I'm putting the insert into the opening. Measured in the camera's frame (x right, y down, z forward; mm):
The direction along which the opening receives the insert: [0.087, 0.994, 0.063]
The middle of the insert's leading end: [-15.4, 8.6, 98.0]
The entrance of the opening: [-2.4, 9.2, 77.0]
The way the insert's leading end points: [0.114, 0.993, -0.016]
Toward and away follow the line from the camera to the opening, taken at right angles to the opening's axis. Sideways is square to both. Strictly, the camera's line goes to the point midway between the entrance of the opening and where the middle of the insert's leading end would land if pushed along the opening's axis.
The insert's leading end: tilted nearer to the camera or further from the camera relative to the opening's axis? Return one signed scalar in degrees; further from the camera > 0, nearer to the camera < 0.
-5

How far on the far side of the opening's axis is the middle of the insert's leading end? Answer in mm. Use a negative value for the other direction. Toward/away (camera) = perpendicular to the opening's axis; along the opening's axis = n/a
22.4

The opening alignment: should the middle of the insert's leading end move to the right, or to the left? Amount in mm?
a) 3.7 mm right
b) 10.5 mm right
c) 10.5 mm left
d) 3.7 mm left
b

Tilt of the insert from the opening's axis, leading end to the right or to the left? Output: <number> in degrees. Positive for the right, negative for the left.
1
